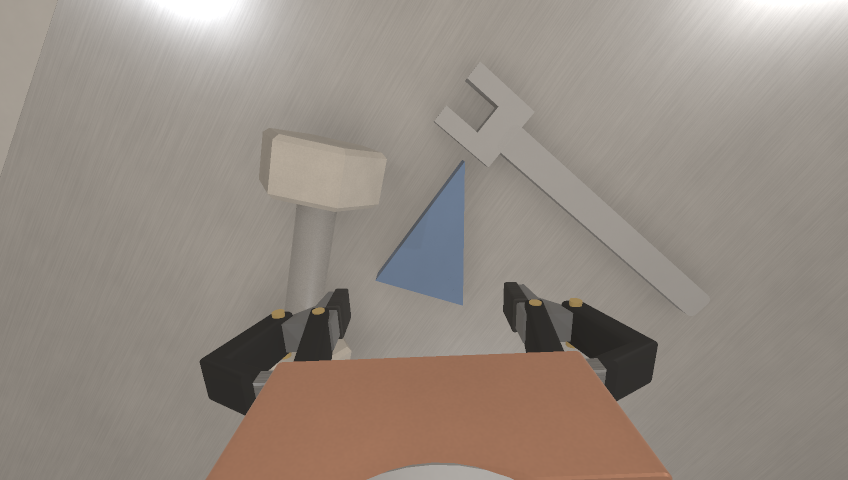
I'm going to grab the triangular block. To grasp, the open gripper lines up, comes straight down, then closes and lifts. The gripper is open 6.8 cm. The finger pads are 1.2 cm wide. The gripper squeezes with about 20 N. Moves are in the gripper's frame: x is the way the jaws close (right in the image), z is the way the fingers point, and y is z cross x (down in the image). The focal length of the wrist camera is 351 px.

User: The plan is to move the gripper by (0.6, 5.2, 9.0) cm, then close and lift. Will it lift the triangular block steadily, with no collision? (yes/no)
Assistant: no

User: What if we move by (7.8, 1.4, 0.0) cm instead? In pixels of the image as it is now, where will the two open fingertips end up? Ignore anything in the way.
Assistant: (523, 323) and (673, 317)

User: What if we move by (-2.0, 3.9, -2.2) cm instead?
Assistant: (299, 415) and (463, 409)

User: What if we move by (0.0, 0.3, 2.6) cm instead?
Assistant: (360, 284) and (491, 279)

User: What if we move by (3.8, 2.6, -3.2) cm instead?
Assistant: (441, 401) and (621, 394)

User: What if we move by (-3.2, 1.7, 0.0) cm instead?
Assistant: (284, 340) and (433, 334)

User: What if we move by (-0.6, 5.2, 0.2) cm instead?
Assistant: (348, 397) and (486, 392)

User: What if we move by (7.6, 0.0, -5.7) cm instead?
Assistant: (575, 384) and (812, 375)

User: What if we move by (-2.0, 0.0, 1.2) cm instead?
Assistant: (313, 293) and (455, 287)
